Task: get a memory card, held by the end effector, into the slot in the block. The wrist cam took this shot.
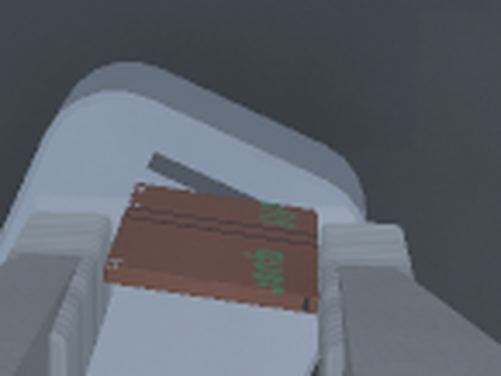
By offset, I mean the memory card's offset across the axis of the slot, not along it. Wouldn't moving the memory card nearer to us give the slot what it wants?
No
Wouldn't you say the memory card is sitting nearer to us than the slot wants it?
Yes
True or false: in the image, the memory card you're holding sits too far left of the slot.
True
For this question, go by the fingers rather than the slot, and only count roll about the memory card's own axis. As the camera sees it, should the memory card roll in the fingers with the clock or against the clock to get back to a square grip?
against the clock
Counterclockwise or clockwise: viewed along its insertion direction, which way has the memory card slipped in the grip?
It has slipped clockwise in the grip.
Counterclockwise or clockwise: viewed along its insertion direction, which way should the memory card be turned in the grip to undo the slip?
It should be turned counterclockwise in the grip.
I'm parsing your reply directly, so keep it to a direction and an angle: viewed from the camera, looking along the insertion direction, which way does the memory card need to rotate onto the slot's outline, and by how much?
clockwise 17°
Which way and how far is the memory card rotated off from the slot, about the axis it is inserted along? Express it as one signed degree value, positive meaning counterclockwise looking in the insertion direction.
+17°
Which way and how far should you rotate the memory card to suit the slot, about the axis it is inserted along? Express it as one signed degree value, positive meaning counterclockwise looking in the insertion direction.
-17°
